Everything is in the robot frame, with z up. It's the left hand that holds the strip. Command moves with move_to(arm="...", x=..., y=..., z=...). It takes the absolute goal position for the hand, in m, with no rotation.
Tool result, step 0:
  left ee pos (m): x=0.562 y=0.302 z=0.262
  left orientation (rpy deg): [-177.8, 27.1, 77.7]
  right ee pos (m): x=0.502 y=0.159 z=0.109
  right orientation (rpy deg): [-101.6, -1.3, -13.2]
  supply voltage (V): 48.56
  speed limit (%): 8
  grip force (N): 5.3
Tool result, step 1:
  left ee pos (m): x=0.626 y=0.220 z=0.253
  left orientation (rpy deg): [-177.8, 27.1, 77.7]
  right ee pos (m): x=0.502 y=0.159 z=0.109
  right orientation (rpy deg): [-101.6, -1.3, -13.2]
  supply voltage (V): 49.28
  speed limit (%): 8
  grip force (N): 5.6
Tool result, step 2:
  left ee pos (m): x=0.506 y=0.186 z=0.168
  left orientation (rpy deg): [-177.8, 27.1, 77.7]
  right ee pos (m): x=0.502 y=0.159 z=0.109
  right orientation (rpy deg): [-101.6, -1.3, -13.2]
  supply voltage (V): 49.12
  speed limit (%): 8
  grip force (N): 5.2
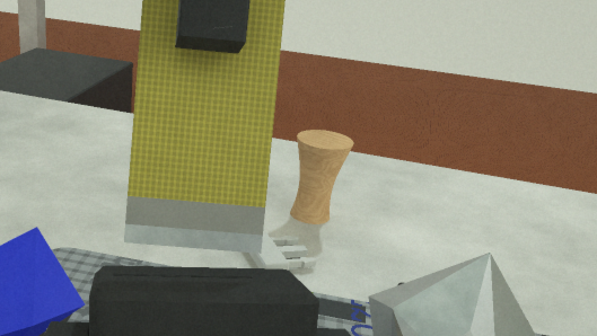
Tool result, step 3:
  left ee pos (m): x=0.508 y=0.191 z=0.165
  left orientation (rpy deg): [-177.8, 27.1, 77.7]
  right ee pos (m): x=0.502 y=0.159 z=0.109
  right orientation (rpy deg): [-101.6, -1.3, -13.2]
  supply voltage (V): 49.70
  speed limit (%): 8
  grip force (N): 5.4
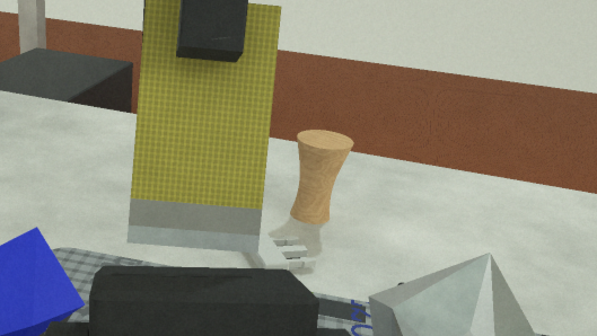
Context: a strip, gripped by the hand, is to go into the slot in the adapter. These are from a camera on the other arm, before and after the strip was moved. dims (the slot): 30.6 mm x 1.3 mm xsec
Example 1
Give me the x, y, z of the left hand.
x=0.508 y=0.191 z=0.165
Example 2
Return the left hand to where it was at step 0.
move_to(arm="left", x=0.562, y=0.302, z=0.262)
